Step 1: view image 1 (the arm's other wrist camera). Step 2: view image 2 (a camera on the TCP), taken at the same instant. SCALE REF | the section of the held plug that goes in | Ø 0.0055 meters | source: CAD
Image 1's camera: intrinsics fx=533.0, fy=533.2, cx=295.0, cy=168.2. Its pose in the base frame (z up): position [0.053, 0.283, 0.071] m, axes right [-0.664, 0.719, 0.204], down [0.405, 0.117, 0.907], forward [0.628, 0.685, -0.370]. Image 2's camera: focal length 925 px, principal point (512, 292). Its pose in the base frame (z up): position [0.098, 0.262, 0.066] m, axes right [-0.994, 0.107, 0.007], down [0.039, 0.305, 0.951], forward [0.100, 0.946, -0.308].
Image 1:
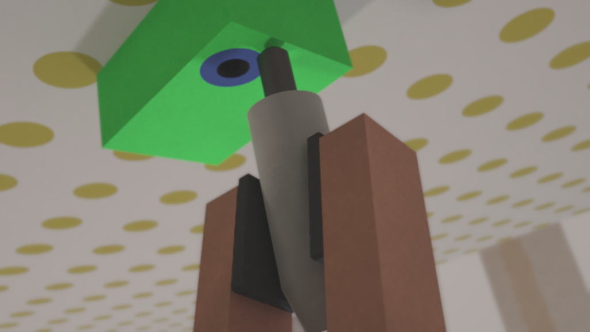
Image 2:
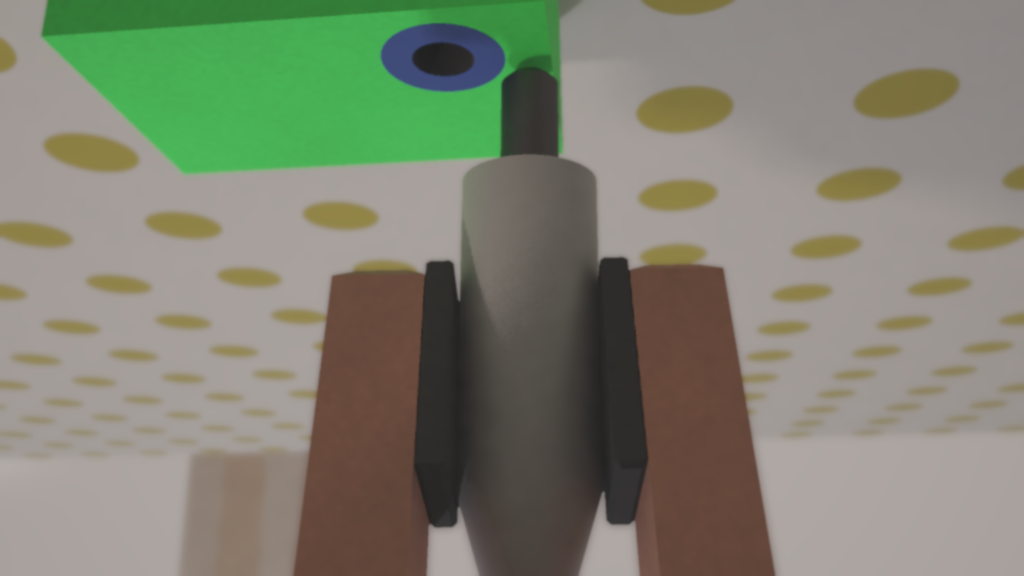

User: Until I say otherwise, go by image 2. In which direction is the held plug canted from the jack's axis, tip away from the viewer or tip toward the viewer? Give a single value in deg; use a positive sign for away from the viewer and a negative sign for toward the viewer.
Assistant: -1
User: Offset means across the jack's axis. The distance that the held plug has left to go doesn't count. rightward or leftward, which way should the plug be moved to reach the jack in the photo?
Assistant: leftward
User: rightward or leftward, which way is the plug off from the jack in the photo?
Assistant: rightward
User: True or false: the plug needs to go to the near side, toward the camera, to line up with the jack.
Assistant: True
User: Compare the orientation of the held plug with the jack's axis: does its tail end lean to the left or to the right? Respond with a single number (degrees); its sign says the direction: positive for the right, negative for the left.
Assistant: -1
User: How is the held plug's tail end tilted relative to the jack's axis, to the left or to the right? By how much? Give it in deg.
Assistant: left, 1°
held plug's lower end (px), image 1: (271, 53)
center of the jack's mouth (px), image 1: (233, 68)
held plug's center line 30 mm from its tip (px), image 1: (310, 221)
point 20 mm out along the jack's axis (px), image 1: (252, 171)
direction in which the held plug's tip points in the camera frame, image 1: [-0.21, -0.92, 0.34]
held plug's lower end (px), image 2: (529, 77)
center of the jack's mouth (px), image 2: (443, 59)
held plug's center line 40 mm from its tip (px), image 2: (528, 504)
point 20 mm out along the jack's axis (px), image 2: (439, 256)
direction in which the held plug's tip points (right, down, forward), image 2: [0.01, -0.96, 0.29]
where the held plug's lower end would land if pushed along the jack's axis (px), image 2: (529, 64)
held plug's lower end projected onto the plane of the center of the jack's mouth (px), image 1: (270, 46)
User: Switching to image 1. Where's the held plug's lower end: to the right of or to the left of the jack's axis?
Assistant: right
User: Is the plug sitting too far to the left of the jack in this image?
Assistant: No
